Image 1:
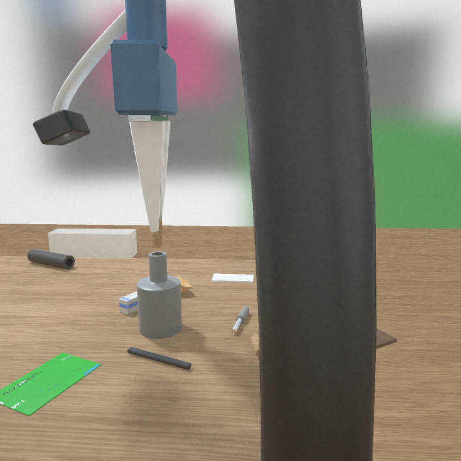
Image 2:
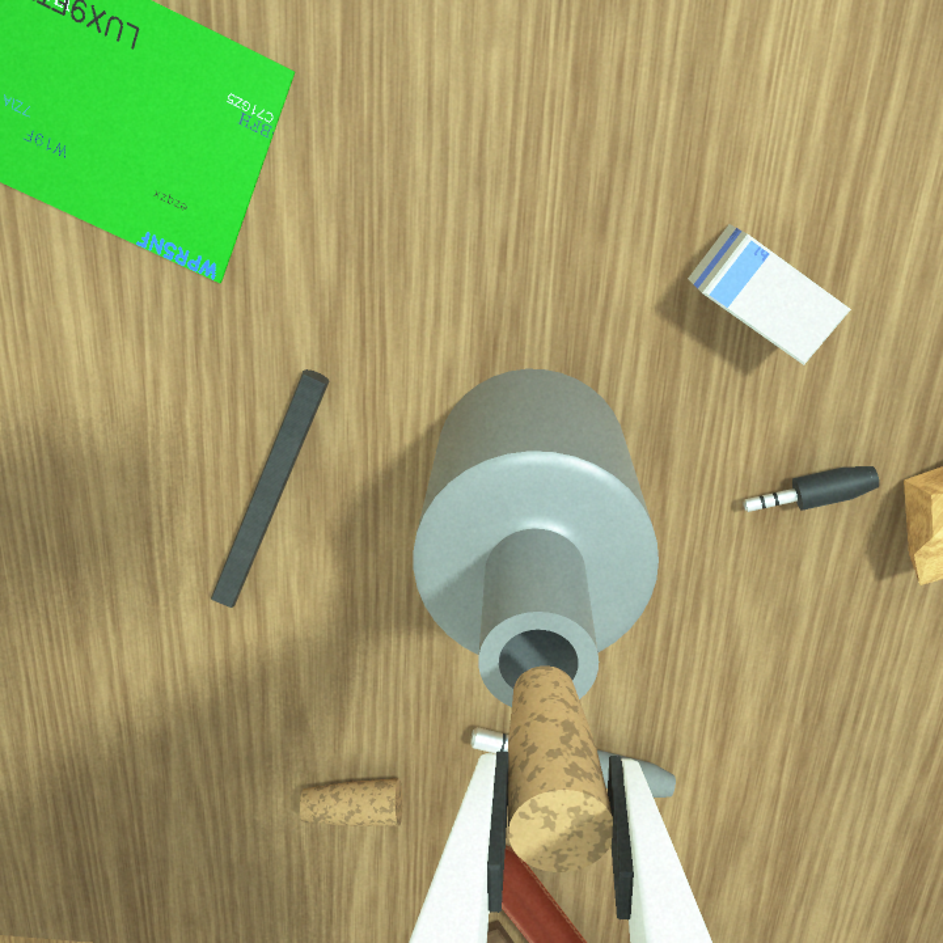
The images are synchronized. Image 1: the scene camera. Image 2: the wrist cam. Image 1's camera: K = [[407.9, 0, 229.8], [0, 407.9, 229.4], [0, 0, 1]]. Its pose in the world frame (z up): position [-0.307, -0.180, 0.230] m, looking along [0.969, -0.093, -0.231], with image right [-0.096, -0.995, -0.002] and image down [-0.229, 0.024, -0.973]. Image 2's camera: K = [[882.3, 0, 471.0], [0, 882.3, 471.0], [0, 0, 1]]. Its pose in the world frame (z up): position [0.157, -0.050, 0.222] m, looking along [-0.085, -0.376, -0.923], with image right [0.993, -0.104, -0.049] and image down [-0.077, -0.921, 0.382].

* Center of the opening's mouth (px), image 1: (157, 253)
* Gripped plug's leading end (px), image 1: (157, 247)
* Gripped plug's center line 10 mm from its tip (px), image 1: (156, 238)
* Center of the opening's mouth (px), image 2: (538, 663)
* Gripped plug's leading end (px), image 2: (544, 691)
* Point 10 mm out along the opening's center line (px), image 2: (539, 699)
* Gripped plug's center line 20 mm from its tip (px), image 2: (554, 776)
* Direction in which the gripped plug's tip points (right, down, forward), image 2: [0.00, -0.37, 0.93]
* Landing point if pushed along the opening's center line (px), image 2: (542, 663)
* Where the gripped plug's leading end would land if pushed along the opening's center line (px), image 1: (157, 253)

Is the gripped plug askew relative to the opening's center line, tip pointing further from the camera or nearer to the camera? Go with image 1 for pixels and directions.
Nearer

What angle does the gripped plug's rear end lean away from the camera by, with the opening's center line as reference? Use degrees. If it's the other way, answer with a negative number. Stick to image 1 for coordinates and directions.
3

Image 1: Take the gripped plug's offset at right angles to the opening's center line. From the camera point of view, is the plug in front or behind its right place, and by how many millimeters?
Behind, 0.8 mm

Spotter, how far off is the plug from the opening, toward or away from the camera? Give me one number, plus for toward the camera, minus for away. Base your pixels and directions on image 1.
-0.8 mm
